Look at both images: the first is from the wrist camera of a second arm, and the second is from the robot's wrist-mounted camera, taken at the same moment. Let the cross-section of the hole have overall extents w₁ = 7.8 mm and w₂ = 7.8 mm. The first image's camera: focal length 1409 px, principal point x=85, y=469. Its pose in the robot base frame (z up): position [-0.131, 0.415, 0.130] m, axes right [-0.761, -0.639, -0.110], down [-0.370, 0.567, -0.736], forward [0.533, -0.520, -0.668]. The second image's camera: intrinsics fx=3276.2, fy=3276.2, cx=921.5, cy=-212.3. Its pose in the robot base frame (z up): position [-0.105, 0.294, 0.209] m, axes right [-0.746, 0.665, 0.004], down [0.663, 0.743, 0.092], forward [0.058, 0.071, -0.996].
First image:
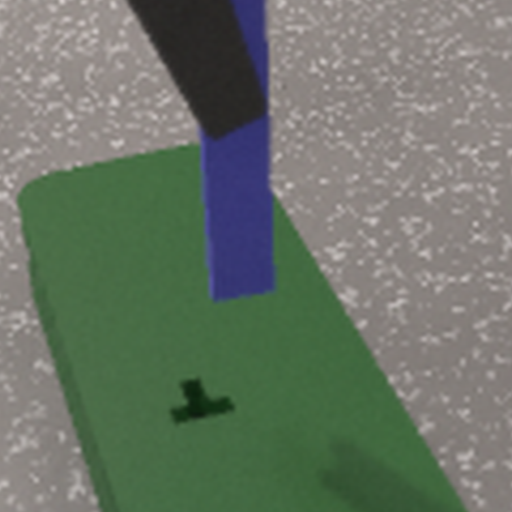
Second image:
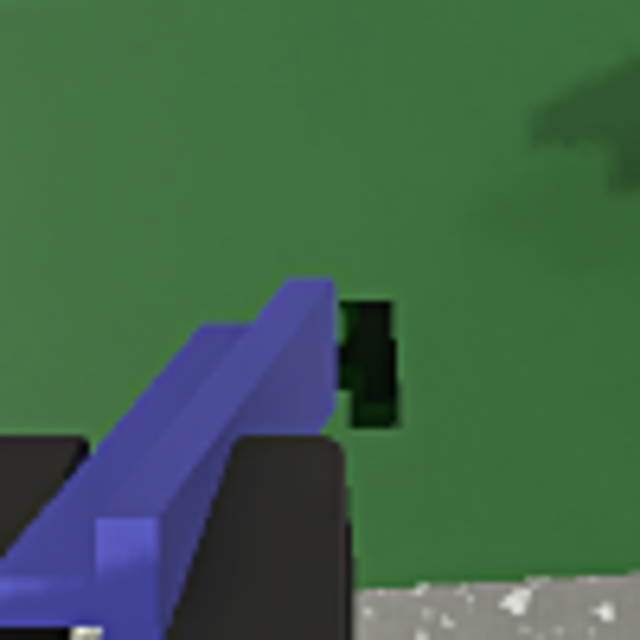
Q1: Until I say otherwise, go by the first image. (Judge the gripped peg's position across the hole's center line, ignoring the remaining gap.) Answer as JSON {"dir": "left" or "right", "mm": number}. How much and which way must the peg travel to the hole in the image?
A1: {"dir": "left", "mm": 6}
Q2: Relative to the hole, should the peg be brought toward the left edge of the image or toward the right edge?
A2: It should be brought toward the left edge.
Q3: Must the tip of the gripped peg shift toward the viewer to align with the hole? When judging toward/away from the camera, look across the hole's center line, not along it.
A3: yes
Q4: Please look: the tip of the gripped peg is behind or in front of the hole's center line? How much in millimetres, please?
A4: 1 mm behind
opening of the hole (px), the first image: x=197, y=398
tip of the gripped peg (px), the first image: x=237, y=279
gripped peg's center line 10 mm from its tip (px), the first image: x=233, y=206
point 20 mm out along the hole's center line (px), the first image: x=187, y=265
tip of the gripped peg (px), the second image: x=269, y=342
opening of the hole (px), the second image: x=331, y=367
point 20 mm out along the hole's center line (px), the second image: x=266, y=467
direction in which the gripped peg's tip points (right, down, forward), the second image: [0.00, -0.09, 1.00]
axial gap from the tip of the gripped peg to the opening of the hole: 16 mm
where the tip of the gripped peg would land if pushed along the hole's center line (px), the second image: x=323, y=269
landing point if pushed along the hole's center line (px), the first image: x=242, y=388
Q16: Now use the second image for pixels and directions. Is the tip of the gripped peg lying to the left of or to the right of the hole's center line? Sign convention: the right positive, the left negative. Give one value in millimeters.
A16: 0
